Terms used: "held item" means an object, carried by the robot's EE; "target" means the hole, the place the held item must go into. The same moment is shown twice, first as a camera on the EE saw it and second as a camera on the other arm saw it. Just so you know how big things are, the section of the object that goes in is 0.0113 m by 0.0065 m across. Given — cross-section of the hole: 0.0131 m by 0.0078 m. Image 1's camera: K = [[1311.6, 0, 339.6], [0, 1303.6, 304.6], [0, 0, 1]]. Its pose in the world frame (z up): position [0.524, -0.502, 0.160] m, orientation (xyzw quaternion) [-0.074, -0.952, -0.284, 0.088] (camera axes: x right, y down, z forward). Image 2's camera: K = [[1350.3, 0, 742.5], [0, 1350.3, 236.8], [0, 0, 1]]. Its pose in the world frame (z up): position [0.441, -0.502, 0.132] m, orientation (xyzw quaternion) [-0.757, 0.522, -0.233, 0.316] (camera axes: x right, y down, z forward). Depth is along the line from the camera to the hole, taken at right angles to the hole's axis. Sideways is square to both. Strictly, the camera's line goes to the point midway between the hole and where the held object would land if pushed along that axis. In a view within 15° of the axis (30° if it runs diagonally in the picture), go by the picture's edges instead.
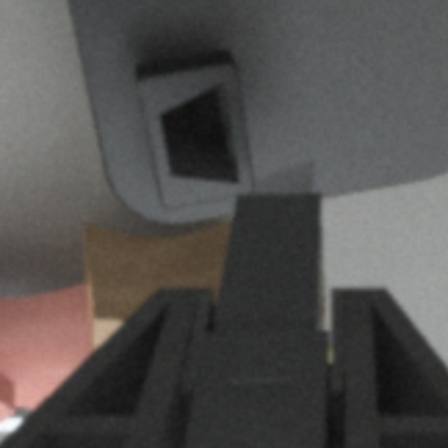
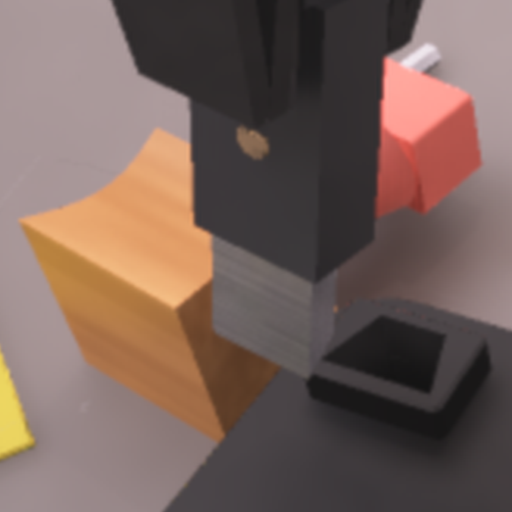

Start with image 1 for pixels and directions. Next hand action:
Swing the object's tail end 10 degrees to the right and 9 degrees away from the viewer, pivoting on its tip. Turn it 5 degrees anticlockwise, as seen from its tail end. Shift the object 7.0 mm to the left and 7.5 mm toward the viewer. Then push it straight in.
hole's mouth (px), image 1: [198, 140]
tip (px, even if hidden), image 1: [286, 206]
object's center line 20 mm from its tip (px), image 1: [279, 283]
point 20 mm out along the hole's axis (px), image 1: [222, 223]
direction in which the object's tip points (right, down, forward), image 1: [0.00, -0.45, 0.89]
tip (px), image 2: [283, 339]
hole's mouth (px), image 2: [394, 350]
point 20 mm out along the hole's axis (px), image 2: [361, 210]
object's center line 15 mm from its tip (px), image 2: [285, 217]
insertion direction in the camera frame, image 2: [-0.02, 0.72, 0.69]
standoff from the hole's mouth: 7.4 mm
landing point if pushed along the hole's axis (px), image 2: [298, 388]
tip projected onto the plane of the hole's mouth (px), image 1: [275, 177]
